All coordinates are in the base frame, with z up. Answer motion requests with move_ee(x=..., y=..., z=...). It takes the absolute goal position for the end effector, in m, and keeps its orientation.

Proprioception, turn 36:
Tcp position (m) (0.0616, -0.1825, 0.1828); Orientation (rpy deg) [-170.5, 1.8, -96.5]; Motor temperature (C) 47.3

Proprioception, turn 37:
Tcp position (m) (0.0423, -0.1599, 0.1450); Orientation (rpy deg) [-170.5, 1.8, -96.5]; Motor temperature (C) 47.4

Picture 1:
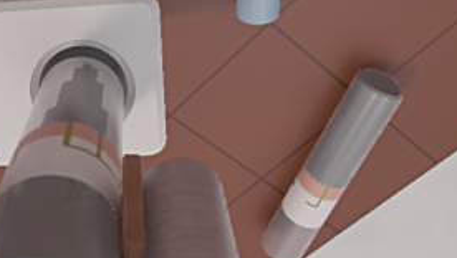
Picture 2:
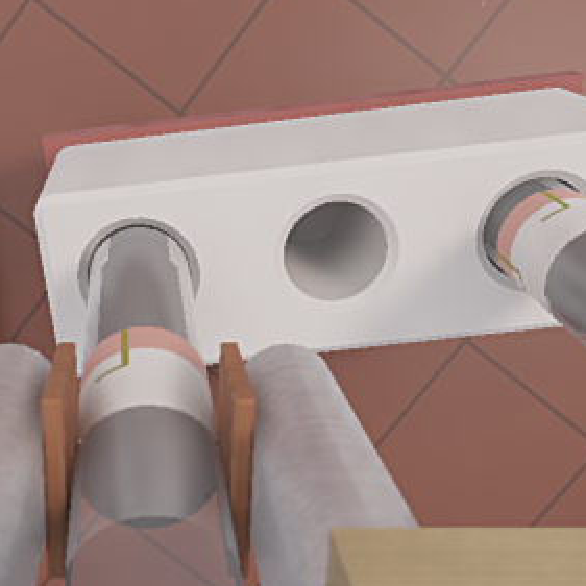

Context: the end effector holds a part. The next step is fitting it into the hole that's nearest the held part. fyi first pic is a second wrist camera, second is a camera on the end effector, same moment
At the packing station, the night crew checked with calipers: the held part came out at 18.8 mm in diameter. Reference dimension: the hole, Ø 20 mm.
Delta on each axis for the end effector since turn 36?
(-0.0193, 0.0226, -0.0378)
